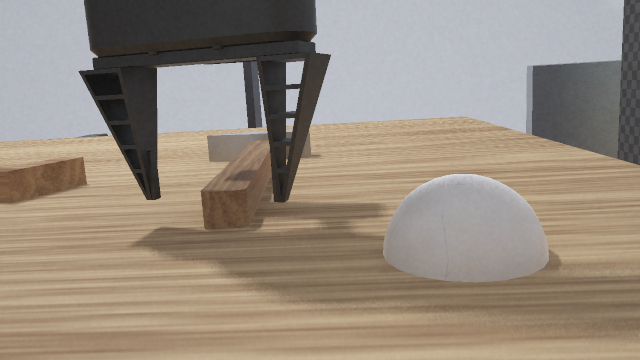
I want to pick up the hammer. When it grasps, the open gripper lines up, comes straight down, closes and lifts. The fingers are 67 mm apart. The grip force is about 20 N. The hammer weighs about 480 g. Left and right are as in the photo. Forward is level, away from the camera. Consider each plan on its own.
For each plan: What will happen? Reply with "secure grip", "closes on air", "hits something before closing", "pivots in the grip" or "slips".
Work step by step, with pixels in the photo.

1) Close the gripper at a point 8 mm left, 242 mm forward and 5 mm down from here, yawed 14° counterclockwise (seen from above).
Open fingertips: [221, 152] and [290, 149]
Their height above the table: 10 mm
Way in: clear.
The fingers overlap it by 10 mm from their tips.
Width at the pads: 23 mm
Once gripped, the pads press on it about 5° from head-on.
Weight: about 480 g
Center of mass: [267, 147], 1 mm horizontally from the middle of where it's gripped
The pads can hold that.
Answer: secure grip

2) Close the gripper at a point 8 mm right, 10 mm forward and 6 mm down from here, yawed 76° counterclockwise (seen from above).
Open fingertips: [187, 221] and [273, 193]
Their height above the table: 9 mm
Way in: clear.
The fingers overlap it by 11 mm from their tips.
They meet a corner or a slope.
That's too steep for friction to hold.
Answer: slips

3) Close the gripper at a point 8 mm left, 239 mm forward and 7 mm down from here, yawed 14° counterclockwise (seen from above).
Open fingertips: [222, 155] and [291, 152]
Their height above the table: 7 mm
Way in: clear.
The fingers overlap it by 12 mm from their tips.
Width at the pads: 23 mm
Once gripped, the pads press on it about 5° from head-on.
Weight: about 480 g
Center of mass: [267, 147], 3 mm horizontally from the middle of where it's gripped
The pads can hold that.
Answer: secure grip

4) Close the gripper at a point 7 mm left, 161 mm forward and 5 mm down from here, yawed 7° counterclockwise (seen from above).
Open fingertips: [206, 164] and [285, 162]
Their height above the table: 10 mm
Way in: clear.
The fingers overlap it by 10 mm from their tips.
Width at the pads: 23 mm
Once gripped, the pads press on it about 10° from head-on.
Weight: about 480 g
Center of mass: [267, 147], 82 mm horizontally from the middle of where it's gripped
That's more twist than the pads can resist.
Answer: pivots in the grip

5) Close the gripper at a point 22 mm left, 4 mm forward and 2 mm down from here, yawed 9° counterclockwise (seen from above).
Open fingertips: [114, 205] and [237, 203]
Their height above the table: 13 mm
Way in: a finger hits the hammer at [240, 189].
Answer: hits something before closing
